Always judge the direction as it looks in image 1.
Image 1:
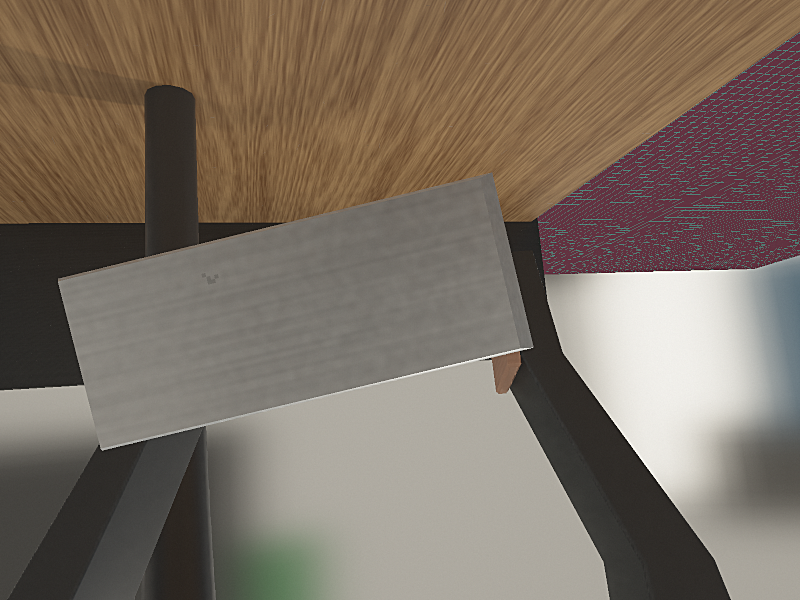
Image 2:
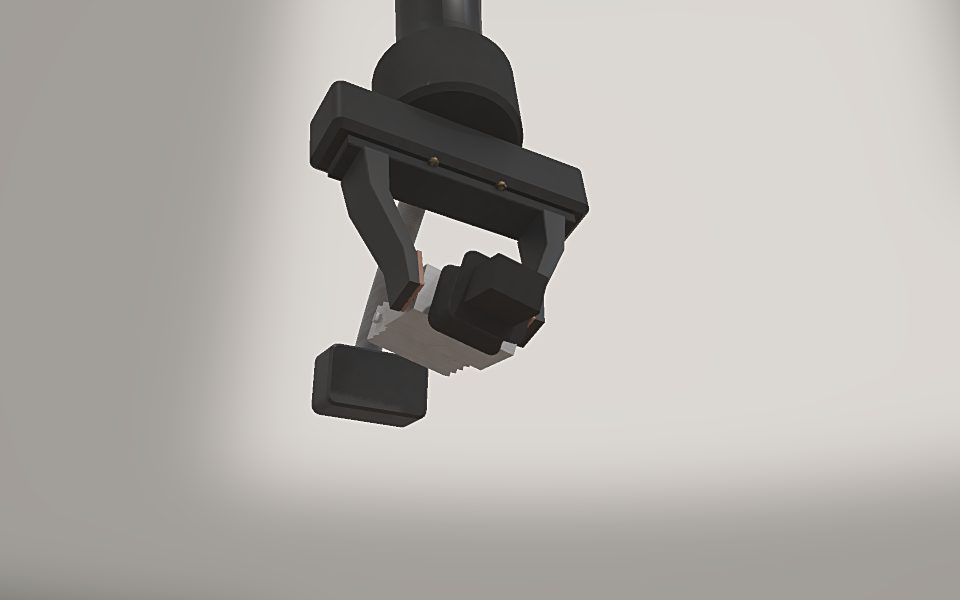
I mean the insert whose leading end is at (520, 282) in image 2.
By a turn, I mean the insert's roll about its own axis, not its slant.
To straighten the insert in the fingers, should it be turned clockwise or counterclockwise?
clockwise
